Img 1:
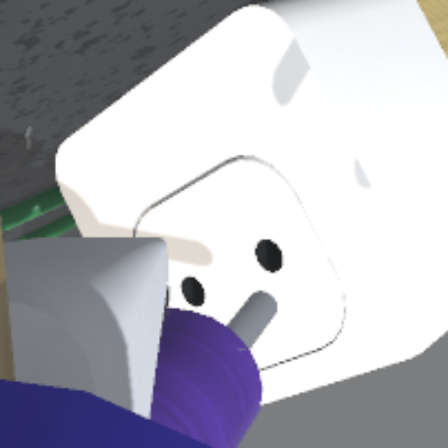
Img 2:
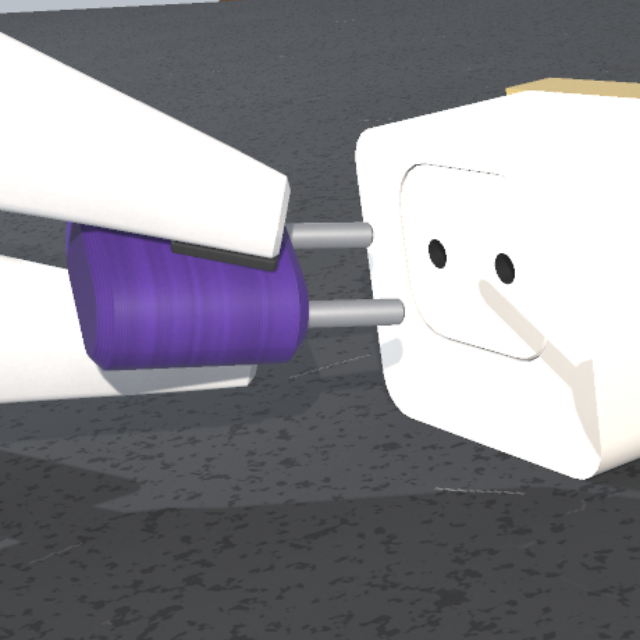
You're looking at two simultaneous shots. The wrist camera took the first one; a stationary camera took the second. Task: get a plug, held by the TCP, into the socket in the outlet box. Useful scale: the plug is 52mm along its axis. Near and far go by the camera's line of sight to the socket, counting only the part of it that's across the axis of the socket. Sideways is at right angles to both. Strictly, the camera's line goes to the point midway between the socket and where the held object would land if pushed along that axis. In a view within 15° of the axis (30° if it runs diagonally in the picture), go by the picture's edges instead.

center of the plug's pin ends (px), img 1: (202, 294)
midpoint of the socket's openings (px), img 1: (229, 274)
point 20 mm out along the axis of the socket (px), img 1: (141, 322)
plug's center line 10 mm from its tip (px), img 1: (172, 327)
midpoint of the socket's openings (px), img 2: (470, 261)
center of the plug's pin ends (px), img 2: (385, 272)
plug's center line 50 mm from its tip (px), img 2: (90, 279)
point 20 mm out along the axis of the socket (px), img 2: (372, 290)
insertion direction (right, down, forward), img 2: [0.84, -0.25, 0.49]
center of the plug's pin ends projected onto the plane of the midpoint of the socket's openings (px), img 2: (447, 254)
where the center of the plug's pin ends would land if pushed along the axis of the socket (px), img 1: (257, 263)
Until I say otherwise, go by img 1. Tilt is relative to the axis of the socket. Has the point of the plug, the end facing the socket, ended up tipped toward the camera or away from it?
Away from it
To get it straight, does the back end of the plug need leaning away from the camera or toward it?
Away from the camera
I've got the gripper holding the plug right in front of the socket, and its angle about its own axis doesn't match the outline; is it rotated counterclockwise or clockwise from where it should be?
It's rotated 33° clockwise from where it should be.
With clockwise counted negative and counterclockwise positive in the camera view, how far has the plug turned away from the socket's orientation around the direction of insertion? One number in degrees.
-33°
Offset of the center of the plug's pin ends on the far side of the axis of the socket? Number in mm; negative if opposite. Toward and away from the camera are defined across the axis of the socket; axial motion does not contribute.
-6
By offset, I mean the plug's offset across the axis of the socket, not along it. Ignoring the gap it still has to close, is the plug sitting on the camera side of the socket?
Yes
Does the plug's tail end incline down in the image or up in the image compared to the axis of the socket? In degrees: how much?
down, 11°
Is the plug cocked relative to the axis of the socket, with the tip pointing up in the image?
yes
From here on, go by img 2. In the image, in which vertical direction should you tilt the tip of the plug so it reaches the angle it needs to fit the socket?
Up
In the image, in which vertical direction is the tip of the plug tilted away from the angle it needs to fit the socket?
Down
